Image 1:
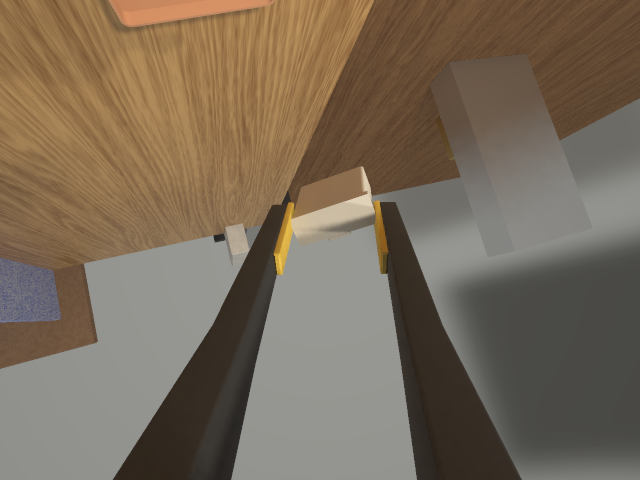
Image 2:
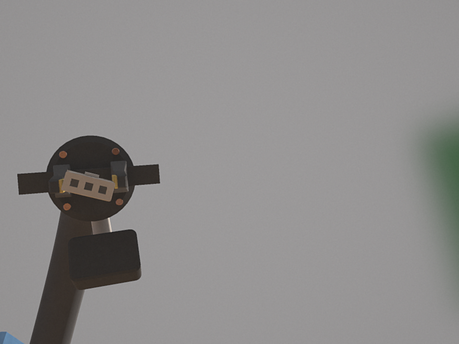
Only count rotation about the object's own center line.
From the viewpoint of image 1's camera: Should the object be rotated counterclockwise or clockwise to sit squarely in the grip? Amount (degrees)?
Clockwise, 19°
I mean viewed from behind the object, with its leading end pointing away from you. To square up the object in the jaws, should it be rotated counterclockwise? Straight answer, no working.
No
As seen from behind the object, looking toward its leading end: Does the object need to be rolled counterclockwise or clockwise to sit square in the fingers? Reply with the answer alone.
Clockwise
